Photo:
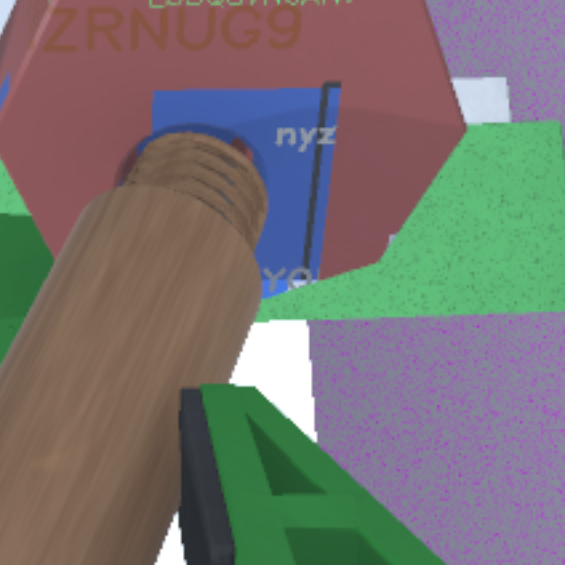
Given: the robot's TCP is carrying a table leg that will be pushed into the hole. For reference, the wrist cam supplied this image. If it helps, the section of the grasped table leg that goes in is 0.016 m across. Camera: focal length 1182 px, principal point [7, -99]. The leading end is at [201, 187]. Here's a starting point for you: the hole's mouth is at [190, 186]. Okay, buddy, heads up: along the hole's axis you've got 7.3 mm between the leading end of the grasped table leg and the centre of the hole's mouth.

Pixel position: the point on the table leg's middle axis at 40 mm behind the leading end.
[71, 467]
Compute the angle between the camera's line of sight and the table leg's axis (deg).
41°
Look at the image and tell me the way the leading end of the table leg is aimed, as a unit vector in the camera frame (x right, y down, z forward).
[0.41, -0.40, 0.82]
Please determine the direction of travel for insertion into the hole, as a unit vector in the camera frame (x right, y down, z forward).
[0.00, -0.42, 0.91]
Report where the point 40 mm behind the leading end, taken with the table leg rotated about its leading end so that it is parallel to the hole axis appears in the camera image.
[272, 499]
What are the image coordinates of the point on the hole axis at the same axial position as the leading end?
[199, 226]
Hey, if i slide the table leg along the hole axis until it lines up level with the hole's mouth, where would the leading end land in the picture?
[192, 148]
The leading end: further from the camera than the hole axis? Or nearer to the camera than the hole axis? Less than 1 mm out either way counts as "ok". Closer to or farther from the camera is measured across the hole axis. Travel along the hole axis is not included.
Nearer
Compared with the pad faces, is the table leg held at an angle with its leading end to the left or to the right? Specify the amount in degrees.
Right, 24°
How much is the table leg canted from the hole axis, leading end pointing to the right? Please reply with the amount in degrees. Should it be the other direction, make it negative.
24
